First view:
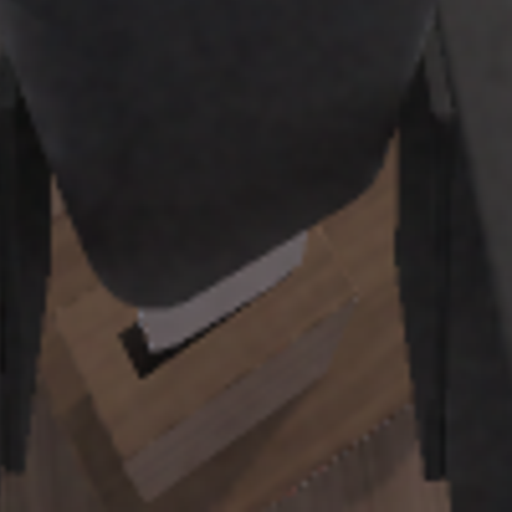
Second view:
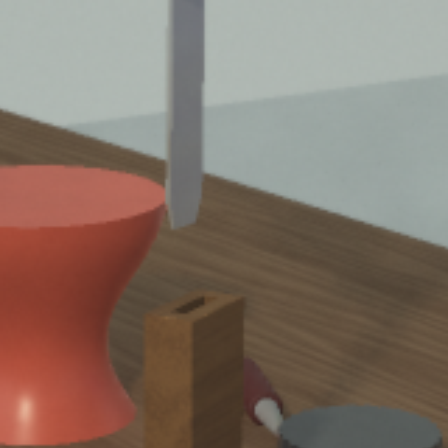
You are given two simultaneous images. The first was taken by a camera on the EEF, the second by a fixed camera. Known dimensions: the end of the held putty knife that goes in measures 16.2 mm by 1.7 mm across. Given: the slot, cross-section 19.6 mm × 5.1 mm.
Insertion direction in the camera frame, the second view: [0.00, 0.96, 0.28]
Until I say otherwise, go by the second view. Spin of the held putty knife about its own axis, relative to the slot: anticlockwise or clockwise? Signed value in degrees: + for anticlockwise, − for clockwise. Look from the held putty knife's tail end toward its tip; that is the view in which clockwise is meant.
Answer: -3.5
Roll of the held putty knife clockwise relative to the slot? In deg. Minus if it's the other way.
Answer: 3.5
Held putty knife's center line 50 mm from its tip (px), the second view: (185, 53)
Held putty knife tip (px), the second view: (183, 225)
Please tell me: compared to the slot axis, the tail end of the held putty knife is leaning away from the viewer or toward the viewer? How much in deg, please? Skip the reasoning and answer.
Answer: Toward, 0.4°
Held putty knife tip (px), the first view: (223, 310)
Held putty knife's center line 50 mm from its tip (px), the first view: (223, 213)
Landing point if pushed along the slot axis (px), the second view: (183, 302)
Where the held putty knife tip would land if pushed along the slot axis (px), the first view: (222, 339)
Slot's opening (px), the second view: (194, 304)
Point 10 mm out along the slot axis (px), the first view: (204, 291)
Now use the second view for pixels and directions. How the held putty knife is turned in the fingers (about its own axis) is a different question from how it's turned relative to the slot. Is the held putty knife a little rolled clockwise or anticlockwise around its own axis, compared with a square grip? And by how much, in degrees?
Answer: Anticlockwise, 28.3°
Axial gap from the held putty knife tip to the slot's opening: 23.1 mm
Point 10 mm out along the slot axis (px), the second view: (194, 271)
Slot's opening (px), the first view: (205, 304)
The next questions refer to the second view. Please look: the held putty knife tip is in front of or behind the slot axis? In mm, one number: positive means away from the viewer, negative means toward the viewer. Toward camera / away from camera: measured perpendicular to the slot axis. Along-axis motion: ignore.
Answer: 2.0
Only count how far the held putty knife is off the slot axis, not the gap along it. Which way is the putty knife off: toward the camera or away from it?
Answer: Away from the camera, 2.0 mm.
